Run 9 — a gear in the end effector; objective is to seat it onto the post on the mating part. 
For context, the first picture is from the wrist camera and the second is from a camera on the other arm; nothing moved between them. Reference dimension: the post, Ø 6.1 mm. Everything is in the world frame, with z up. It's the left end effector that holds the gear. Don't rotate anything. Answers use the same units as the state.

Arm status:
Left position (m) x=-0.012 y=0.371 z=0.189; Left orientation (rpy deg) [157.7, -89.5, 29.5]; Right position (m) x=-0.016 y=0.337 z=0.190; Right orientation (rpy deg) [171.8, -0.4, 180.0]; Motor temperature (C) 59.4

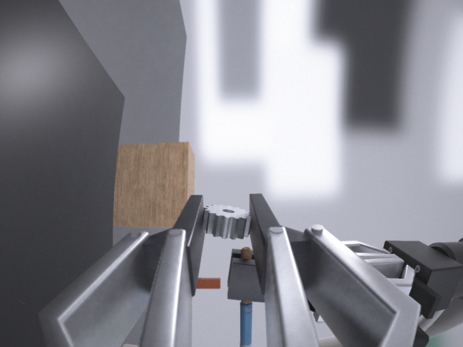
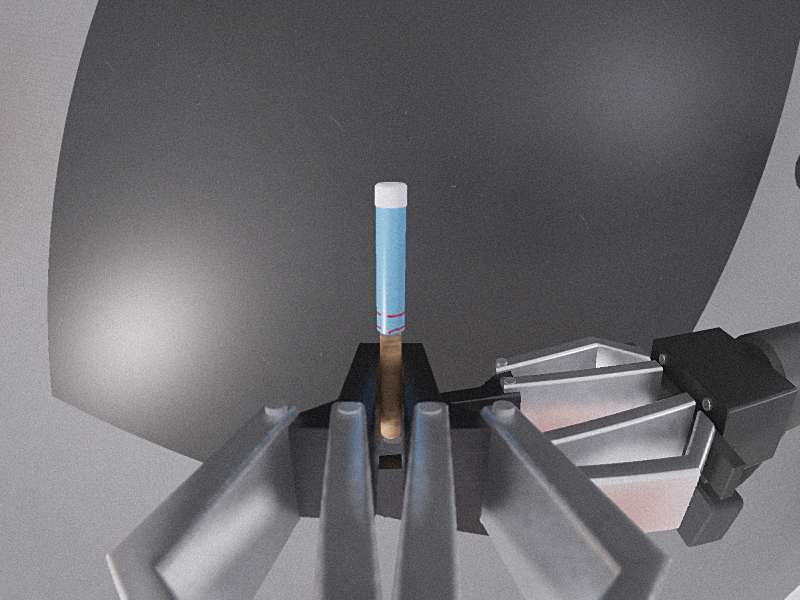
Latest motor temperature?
59.4 C

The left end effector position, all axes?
x=-0.012 y=0.371 z=0.189
